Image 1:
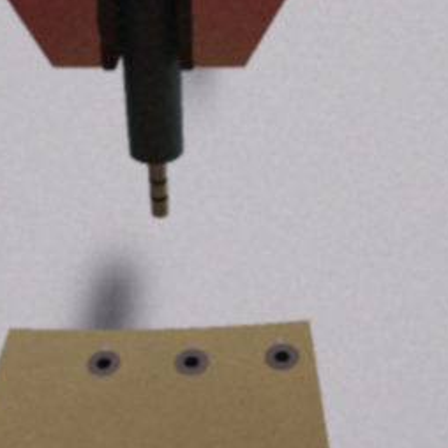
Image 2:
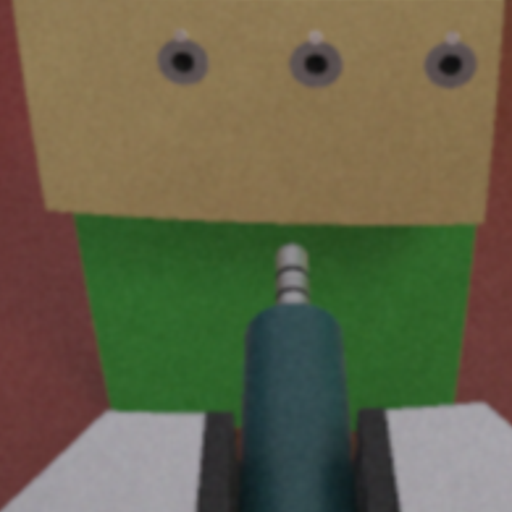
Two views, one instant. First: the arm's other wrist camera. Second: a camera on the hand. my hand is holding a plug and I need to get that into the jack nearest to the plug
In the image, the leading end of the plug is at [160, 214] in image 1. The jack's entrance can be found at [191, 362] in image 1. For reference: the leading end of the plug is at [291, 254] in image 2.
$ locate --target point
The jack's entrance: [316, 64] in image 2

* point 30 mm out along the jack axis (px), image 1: [175, 270]
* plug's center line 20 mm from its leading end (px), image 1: [154, 119]
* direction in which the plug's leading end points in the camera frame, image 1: [0.00, 0.91, 0.41]
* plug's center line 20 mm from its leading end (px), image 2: [294, 380]
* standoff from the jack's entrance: 45.6 mm
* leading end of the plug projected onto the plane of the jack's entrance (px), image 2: [311, 74]
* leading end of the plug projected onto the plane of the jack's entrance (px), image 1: [187, 368]
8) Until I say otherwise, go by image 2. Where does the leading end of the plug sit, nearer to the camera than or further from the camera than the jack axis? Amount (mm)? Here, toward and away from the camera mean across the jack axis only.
1.9 mm further
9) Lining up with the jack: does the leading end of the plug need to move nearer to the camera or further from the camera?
nearer
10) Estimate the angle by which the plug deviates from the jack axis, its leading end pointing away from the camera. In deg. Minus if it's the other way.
0.6
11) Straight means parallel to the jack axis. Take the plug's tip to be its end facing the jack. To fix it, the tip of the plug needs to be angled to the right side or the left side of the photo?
It needs to be angled to the right side.
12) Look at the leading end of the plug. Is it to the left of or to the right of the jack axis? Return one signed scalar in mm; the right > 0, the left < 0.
-0.6
